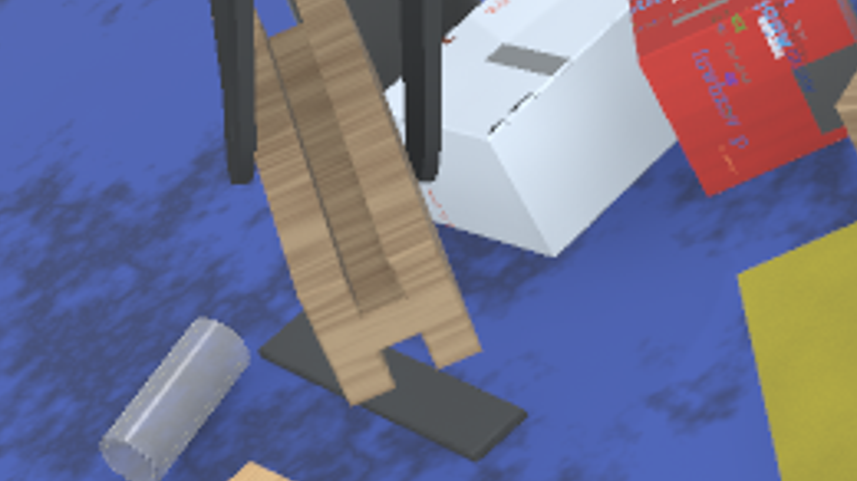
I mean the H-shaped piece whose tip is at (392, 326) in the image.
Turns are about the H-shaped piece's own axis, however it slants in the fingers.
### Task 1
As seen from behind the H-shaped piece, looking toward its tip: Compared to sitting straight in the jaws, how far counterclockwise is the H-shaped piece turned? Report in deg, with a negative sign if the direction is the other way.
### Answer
-26
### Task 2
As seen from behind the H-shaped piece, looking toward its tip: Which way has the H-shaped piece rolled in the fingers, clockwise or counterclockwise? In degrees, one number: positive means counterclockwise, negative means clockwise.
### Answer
-26
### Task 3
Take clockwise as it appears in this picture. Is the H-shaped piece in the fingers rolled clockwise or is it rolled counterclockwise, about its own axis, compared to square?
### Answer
counterclockwise
